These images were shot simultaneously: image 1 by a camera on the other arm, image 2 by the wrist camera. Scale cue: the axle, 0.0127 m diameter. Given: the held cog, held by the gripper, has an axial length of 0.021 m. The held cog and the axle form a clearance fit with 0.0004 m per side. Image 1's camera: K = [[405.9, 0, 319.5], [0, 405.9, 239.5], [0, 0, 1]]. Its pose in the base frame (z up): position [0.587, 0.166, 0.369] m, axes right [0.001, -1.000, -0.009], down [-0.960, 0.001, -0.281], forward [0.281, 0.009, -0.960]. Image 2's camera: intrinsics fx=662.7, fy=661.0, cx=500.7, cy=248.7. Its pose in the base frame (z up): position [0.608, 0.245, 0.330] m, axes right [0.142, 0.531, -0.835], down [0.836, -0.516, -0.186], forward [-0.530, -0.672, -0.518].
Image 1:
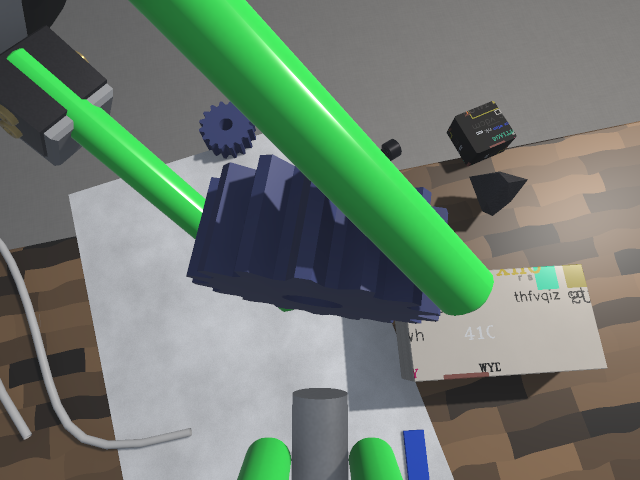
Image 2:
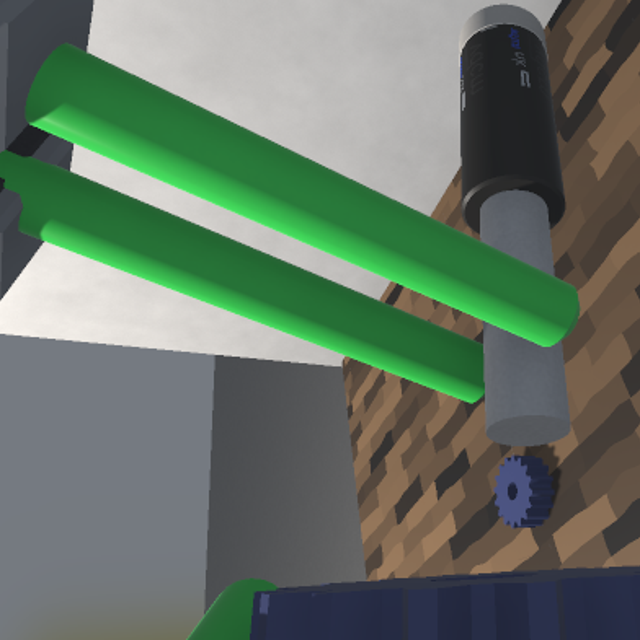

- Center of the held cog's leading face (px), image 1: (312, 301)
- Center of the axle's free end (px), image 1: (320, 393)
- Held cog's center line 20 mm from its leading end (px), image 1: (326, 215)
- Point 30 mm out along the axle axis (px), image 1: (320, 263)
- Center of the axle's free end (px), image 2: (528, 431)
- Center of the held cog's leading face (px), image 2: (483, 577)
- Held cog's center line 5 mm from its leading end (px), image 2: (484, 623)
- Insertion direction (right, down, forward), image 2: [-0.04, -0.81, 0.59]
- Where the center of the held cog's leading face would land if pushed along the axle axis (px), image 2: (479, 417)
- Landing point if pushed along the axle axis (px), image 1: (312, 402)
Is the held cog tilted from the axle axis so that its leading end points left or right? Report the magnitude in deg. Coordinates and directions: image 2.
Left, 0.4 degrees
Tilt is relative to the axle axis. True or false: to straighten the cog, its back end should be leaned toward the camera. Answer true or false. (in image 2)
true
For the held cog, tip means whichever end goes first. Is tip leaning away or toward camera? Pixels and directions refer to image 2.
toward
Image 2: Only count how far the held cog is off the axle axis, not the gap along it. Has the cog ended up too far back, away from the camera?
No
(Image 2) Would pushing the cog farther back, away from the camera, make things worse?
No
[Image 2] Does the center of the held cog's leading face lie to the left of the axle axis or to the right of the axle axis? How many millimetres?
Left, 7.0 mm
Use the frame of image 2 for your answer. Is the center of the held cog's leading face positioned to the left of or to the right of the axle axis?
Left
